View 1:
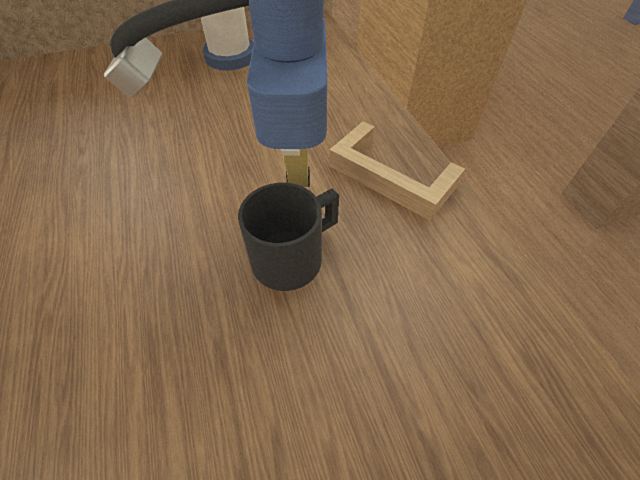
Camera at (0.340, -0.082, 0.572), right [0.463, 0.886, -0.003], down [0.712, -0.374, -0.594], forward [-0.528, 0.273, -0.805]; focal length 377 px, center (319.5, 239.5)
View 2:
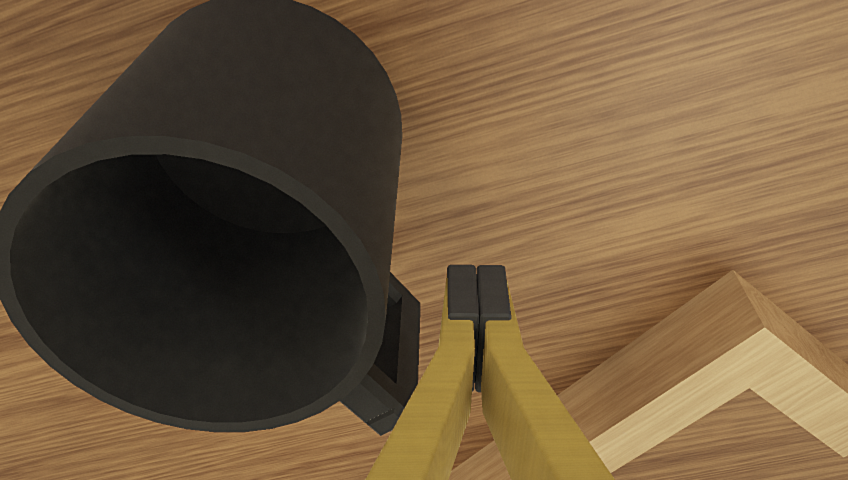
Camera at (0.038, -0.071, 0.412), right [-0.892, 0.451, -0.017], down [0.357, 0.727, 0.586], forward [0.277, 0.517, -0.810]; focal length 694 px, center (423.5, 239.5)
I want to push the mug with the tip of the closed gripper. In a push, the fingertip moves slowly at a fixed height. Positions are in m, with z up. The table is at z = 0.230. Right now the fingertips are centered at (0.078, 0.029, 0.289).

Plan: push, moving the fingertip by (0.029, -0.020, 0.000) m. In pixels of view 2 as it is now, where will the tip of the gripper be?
(324, 287)

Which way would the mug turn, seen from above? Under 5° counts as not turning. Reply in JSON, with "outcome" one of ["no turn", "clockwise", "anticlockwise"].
{"outcome": "no turn"}

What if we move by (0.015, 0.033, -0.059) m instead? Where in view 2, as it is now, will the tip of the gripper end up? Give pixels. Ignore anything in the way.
(466, 268)

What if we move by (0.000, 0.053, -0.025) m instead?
(543, 369)

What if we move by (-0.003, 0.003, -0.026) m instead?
(484, 243)
